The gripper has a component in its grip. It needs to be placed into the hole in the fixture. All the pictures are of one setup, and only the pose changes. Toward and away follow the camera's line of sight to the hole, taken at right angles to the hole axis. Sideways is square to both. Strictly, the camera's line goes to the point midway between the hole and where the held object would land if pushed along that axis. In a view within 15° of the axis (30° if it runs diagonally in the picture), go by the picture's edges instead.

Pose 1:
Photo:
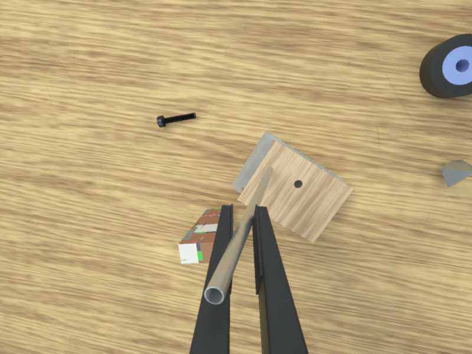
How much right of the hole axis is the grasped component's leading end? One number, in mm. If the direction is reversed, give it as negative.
-26.6
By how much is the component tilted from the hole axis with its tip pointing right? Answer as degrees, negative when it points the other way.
14
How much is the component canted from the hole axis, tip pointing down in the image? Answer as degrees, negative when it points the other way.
1
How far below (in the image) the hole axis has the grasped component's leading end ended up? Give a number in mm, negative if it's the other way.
-15.4
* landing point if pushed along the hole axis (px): (267, 166)

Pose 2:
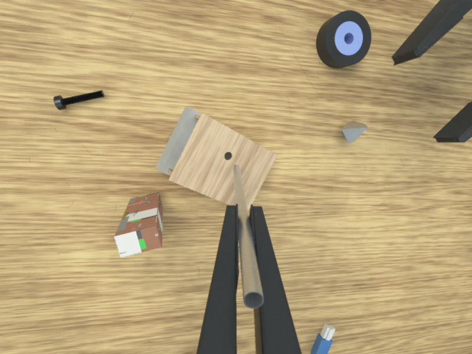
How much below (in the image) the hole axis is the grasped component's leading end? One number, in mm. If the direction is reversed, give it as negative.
5.2
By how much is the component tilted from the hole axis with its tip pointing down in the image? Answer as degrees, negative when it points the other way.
-10
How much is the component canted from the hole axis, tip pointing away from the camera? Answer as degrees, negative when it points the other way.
19
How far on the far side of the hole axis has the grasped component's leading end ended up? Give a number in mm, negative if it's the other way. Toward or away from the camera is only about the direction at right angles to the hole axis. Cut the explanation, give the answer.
3.5
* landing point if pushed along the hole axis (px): (228, 163)
